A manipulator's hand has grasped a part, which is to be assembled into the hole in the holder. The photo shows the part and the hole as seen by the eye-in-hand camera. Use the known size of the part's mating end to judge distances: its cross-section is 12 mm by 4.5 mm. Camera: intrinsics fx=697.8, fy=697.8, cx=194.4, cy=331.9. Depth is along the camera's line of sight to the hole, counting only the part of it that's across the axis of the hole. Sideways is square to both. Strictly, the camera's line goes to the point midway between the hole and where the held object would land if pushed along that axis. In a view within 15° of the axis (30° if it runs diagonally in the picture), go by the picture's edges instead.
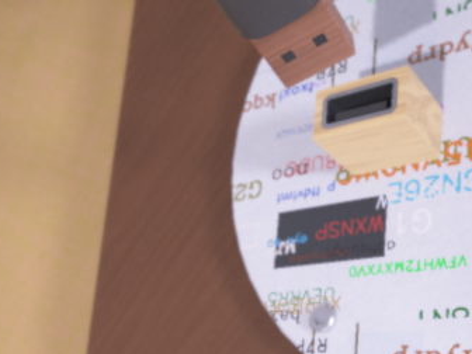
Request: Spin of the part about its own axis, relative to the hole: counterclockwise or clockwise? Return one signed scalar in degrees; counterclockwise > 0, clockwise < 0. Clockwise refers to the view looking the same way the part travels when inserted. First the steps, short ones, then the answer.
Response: Across its tip, its midline runs from (286, 80) to (355, 45)
Matched to the hole, that would run from (286, 73) to (354, 52)
So it's rolled about 15° counterclockwise
So: 15
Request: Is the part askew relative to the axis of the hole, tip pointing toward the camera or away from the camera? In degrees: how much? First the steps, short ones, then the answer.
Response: If it were straight, the part would be seen about 44° from end-on
It's seen about 52° from end-on
Its rear end leans 52 - 44 = 8° away from the camera, so its tip points toward the camera
So: Toward, 8 degrees
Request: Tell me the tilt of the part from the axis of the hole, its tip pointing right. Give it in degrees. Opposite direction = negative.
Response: -8
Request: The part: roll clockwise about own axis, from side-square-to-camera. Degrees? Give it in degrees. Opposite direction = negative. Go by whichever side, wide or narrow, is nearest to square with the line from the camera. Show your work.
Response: Across its tip, its midline runs from (286, 80) to (355, 45)
Square to the camera, that would run from (288, 87) to (352, 38)
So it's rolled about 17° clockwise
So: 17
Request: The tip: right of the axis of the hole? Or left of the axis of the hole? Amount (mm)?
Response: 0.0 mm
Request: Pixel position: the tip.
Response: (319, 63)
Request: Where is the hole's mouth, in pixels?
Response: (358, 104)
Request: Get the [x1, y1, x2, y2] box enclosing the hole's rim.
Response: [325, 81, 393, 125]
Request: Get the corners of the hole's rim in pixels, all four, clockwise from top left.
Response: (327, 100), (393, 81), (391, 108), (325, 125)
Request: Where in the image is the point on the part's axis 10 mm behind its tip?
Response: (289, 18)
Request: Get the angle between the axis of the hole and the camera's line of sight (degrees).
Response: 40 degrees
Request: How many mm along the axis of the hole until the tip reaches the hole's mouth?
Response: 14.0 mm
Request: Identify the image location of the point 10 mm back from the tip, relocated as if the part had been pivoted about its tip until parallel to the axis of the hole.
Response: (286, 29)
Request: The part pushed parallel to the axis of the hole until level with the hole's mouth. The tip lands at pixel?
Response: (358, 104)
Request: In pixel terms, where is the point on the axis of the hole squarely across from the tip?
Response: (319, 63)
